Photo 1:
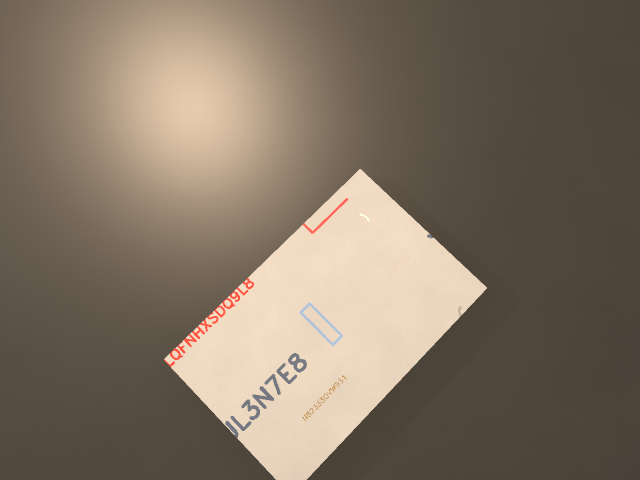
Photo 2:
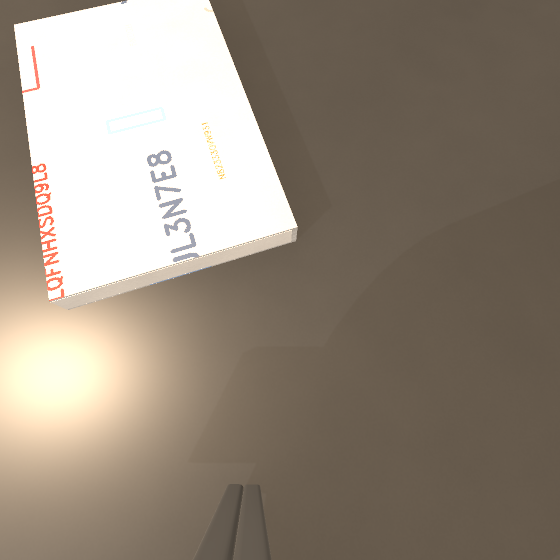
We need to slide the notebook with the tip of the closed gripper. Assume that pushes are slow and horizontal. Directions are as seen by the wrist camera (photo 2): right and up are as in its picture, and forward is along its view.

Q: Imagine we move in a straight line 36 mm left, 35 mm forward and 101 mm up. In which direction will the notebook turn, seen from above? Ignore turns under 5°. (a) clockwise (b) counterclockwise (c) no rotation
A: c
